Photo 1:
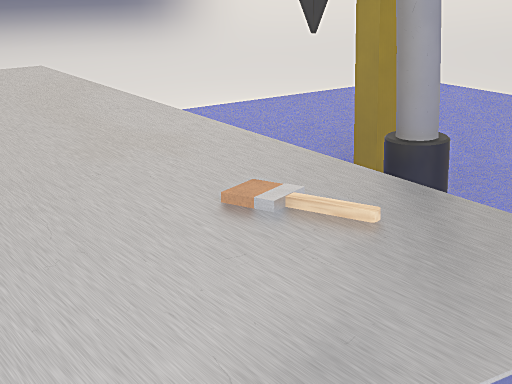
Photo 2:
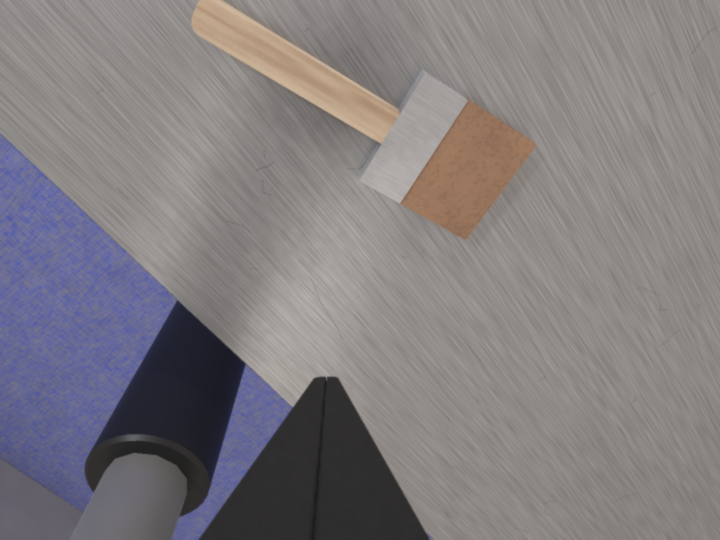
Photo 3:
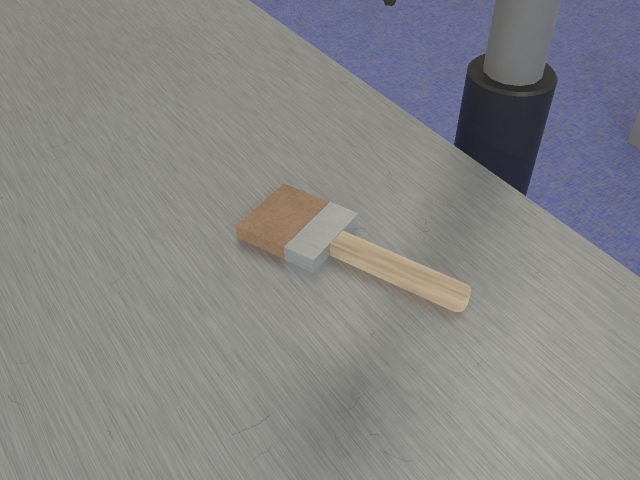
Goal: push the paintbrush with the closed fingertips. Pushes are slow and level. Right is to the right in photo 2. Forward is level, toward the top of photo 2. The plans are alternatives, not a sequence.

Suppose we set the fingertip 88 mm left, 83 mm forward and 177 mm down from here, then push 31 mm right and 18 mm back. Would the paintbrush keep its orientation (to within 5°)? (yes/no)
yes

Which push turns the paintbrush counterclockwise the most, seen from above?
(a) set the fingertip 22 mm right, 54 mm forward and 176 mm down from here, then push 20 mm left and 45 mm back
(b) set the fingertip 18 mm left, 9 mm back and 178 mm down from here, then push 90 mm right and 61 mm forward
(a)

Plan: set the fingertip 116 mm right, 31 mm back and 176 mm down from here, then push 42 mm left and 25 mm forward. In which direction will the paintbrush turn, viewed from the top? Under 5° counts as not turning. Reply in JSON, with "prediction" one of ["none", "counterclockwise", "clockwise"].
{"prediction": "none"}

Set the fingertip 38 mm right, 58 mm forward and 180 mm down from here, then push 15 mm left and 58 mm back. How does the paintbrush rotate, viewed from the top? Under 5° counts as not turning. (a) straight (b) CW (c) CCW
c

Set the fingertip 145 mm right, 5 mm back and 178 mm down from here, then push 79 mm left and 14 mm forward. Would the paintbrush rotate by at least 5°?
No.

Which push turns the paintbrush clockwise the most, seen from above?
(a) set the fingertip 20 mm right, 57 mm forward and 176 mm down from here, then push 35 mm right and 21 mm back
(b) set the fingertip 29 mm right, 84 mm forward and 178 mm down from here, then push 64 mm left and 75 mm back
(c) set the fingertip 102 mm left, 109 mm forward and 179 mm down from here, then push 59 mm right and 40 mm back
(a)
